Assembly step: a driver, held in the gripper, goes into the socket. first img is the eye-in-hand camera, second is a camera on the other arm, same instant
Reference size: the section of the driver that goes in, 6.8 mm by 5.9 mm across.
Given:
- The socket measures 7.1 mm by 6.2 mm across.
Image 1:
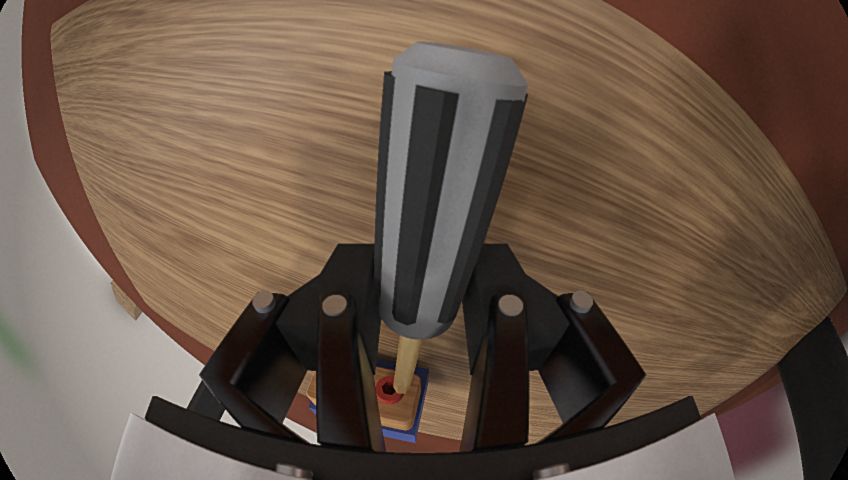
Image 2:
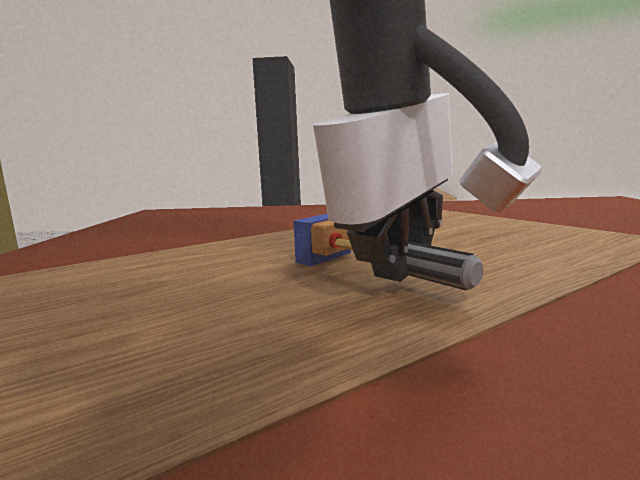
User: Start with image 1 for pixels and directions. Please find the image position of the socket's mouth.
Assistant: [389, 388]
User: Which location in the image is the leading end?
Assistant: [401, 387]
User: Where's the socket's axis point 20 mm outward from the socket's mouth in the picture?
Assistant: [384, 369]
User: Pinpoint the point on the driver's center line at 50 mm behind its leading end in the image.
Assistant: [413, 325]
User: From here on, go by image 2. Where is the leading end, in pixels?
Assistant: [337, 242]
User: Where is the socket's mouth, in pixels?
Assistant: [338, 240]
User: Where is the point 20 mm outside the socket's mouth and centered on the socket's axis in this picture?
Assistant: [357, 243]
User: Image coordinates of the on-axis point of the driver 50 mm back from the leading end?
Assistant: [386, 253]
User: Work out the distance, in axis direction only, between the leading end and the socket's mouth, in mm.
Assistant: 4 mm
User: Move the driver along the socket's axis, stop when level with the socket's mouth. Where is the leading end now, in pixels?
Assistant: [333, 241]
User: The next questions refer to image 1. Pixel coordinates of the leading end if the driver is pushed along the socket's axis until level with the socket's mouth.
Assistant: [402, 391]
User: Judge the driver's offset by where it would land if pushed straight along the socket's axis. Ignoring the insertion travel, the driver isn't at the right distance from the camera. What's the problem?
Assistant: It's too close to the camera.
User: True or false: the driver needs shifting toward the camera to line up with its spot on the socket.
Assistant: False
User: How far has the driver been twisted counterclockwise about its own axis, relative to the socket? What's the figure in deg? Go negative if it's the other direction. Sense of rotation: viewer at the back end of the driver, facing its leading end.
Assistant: 10.9
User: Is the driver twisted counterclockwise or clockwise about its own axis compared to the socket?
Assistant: counterclockwise
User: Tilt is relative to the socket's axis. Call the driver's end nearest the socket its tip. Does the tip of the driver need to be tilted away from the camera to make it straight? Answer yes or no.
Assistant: no
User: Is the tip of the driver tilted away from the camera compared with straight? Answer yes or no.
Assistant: yes
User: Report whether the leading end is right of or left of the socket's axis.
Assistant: right
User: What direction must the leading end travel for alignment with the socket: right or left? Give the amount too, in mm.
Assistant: left, 5 mm
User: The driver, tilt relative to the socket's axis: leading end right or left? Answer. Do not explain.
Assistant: left
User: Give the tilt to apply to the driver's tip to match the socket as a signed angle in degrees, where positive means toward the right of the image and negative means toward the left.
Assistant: +6.7°
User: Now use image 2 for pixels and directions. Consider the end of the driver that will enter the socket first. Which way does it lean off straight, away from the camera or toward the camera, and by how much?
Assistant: Away from the camera, 6.9°
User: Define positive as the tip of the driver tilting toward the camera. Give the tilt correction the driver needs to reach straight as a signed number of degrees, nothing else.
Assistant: 6.9
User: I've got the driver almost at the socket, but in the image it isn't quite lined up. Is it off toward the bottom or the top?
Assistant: bottom
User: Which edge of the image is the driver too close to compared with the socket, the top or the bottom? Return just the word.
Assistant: bottom
